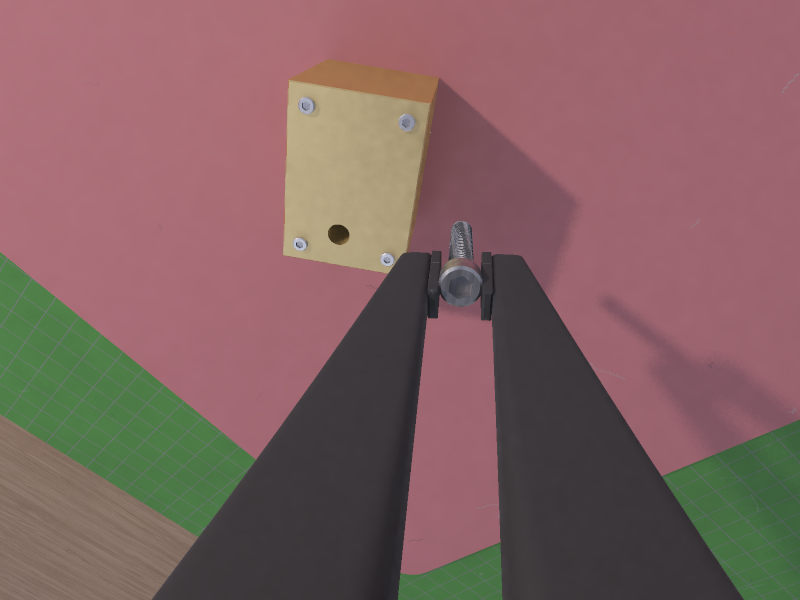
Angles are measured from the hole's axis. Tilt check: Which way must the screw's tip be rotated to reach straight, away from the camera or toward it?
The tip must be rotated 6° toward the camera.
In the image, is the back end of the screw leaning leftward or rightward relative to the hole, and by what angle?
Leftward, 2°
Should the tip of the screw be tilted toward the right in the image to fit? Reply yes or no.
no
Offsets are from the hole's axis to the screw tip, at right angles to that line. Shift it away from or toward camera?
Away
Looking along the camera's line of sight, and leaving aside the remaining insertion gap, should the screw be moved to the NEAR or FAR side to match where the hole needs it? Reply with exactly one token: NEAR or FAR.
FAR
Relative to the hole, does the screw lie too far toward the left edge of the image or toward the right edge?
It lies too far toward the right edge.
